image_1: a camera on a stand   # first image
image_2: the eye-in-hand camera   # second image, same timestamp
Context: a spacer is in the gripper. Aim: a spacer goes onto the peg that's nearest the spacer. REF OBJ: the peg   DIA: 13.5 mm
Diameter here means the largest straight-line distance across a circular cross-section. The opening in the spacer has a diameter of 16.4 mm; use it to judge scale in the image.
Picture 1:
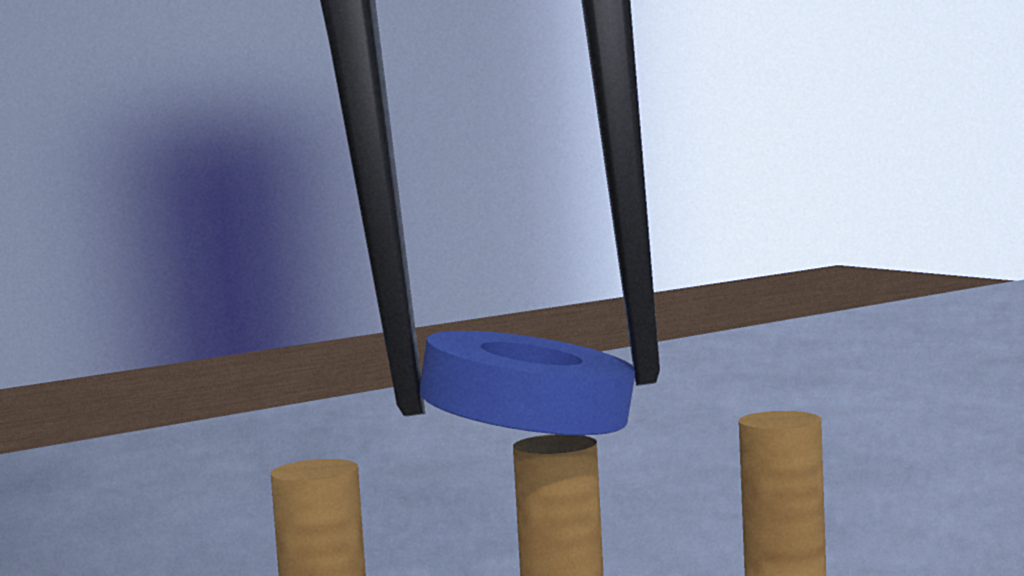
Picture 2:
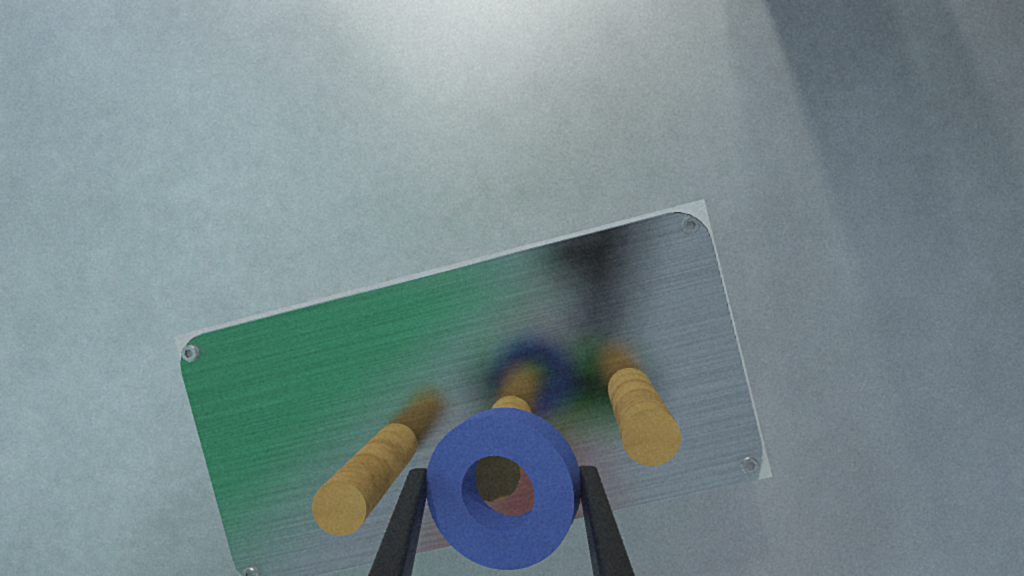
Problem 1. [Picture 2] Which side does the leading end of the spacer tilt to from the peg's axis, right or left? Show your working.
Leading end at [509, 479]
10 mm back along its center line: [495, 495]
If it were straight, that would be at [505, 495]
The difference has a component of 9.1 px left
At about 4.72 px/mm, that's 9.1 / 4.72 = 1.9 mm
Its rear end leans asin(1.9 / 10) = 11° that way, so its leading end points right
Answer: Right

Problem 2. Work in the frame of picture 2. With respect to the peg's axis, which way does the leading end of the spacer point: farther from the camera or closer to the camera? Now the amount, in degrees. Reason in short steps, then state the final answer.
Leading end at [509, 479]
10 mm back along its center line: [495, 495]
If it were straight, that would be at [505, 495]
The difference has a component of 2.8 px farther from the camera
At about 4.59 px/mm, that's 2.8 / 4.59 = 0.6 mm
Its rear end leans asin(0.6 / 10) = 3° that way, so its leading end points closer to the camera
Answer: 3° closer

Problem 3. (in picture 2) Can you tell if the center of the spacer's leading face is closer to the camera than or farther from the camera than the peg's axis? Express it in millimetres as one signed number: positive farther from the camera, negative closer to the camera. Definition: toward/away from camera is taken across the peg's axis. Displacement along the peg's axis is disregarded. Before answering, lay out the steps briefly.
Picture 2: leading end at [509, 479], peg at [491, 473]
Picture 1: leading end at [523, 407], peg at [554, 443]
Let g be the gap along the axis, d the offset away from picture 2's camera, and s the offset to the right in picture 2
s ≈ 4.3 mm
In picture 2 it looks 0.0 mm out along the axis: 0.33 g + 0.94 d - 0.04 s = 0.0
In picture 1 it looks 5.9 mm out along the axis: 0.97 g + 0.22 d + 0.07 s = 5.9
Solving: g = 6.2 mm, d = -2.0 mm
Answer: -2.0
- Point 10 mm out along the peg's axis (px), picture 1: [551, 382]
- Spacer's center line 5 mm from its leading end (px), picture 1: [527, 377]
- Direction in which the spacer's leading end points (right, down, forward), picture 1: [-0.15, 0.98, 0.13]
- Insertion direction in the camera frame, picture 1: [0.06, 0.99, 0.12]
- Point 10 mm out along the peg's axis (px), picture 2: [486, 488]
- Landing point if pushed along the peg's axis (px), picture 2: [511, 471]
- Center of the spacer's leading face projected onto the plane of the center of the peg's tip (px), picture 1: [525, 446]

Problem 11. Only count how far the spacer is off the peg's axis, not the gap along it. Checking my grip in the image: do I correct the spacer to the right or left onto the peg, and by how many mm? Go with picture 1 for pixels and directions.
Right, 4.7 mm

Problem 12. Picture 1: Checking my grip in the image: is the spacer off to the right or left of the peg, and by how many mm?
Left, 4.7 mm
